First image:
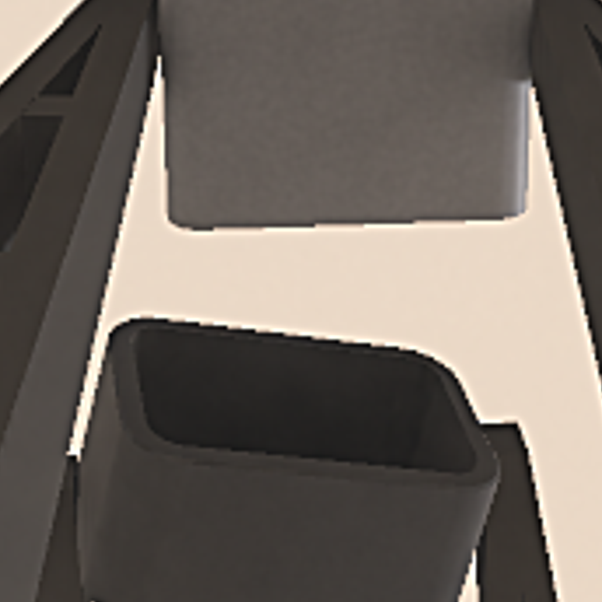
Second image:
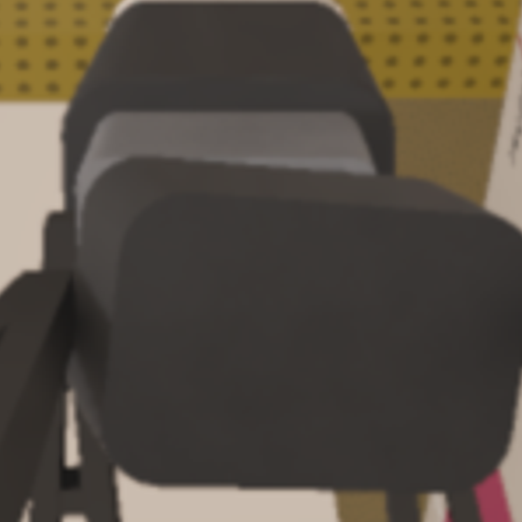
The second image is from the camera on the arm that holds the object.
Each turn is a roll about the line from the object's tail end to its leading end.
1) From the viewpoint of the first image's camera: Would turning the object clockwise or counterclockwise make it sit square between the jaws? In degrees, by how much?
clockwise, 7 degrees

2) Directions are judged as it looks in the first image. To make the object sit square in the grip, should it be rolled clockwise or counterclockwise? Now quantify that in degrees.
clockwise, 7 degrees

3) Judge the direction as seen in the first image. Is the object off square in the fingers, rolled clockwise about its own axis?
no
